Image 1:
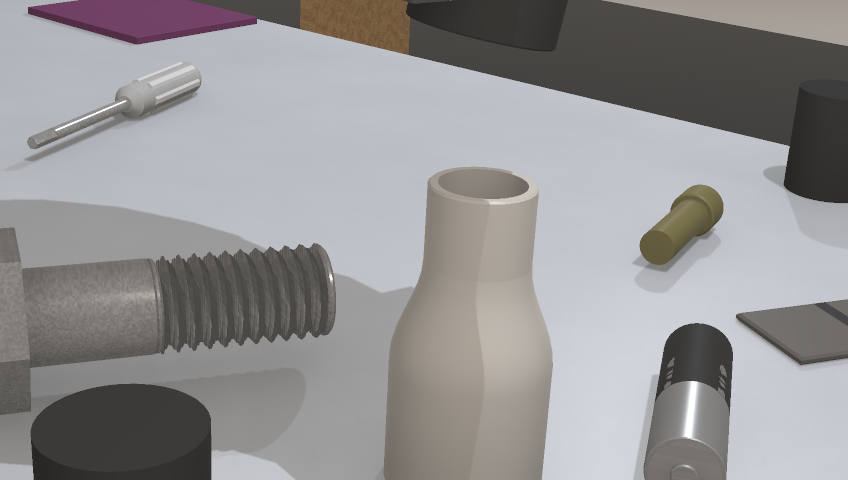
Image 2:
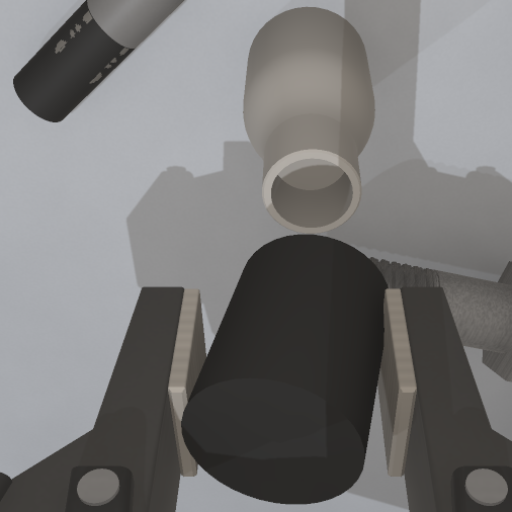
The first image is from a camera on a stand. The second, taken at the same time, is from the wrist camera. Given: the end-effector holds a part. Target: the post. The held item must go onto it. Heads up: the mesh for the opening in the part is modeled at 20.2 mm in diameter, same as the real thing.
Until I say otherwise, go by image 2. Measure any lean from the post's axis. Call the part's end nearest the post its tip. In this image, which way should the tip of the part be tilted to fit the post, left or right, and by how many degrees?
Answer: Left, 12 degrees

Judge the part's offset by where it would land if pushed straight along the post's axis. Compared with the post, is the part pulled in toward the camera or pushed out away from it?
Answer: Pushed out

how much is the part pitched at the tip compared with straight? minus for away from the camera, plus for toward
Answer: -2°
